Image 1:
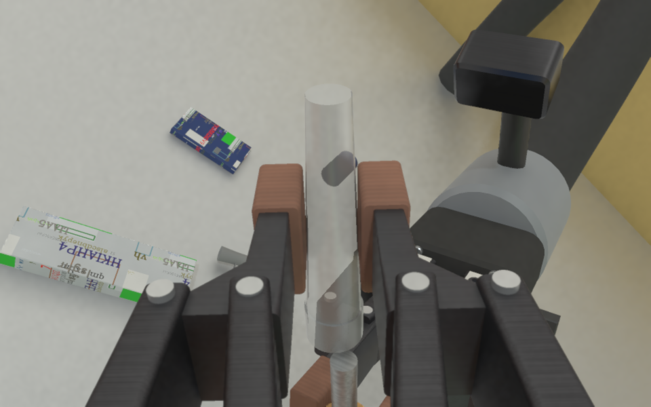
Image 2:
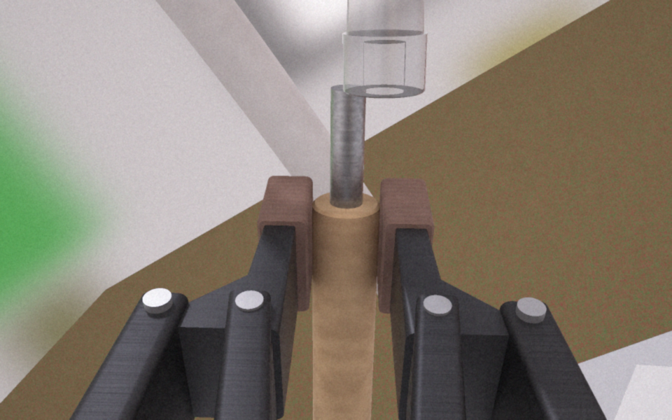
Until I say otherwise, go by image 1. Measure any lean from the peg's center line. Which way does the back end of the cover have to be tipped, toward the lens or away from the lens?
Away from the lens
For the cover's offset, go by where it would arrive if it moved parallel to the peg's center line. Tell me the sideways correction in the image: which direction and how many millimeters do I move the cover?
Right, 2.4 mm
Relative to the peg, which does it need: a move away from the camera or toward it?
toward
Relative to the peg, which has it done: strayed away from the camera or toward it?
away
